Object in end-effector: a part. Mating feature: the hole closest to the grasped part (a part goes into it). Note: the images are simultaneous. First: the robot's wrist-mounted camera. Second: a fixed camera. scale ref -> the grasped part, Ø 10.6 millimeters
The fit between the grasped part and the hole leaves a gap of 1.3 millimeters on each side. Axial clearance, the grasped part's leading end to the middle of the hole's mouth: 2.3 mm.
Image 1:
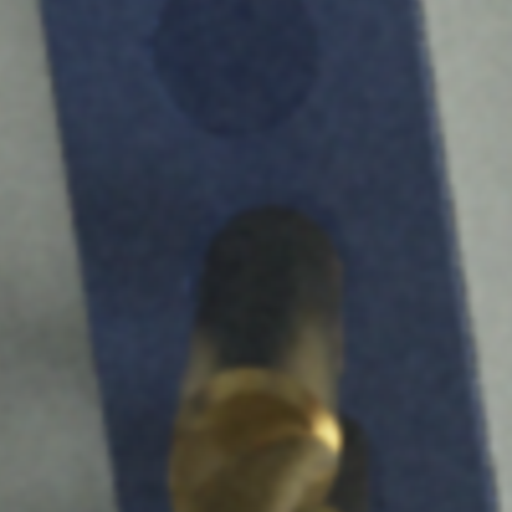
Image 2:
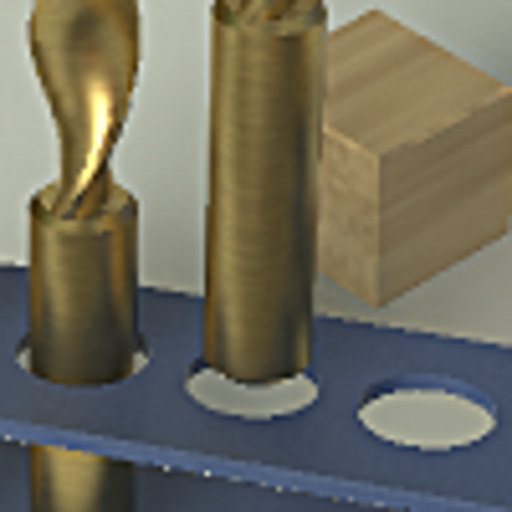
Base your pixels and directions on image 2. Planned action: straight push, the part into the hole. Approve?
Yes. It's lined up and straight, so slide it straight in.
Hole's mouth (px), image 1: (267, 268)
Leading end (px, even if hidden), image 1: (272, 269)
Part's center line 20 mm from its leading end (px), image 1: (263, 357)
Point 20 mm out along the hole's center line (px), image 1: (258, 355)
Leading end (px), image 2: (257, 363)
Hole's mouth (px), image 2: (252, 380)
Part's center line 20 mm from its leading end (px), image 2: (263, 179)
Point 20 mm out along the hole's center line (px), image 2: (257, 198)
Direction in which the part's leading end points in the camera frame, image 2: [0.01, 0.89, 0.45]
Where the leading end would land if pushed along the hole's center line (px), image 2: (256, 384)
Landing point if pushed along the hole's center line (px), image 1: (273, 260)
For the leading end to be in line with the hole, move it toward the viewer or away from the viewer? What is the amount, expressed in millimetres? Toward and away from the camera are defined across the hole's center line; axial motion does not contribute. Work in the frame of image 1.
0.7 mm away
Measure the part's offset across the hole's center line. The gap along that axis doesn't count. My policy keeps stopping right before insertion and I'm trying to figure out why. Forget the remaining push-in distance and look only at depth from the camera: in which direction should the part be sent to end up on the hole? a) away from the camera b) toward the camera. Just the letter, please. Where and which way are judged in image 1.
a
